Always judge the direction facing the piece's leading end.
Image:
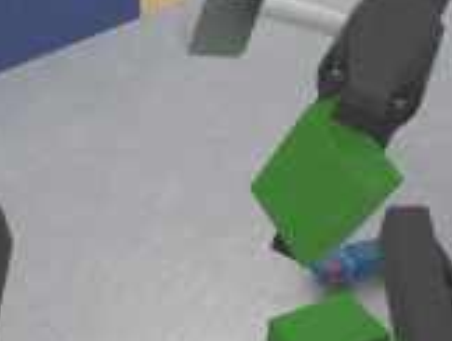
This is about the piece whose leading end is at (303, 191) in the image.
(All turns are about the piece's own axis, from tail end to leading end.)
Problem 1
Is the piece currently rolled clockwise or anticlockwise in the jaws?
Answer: clockwise
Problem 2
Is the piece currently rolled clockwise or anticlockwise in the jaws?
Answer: clockwise
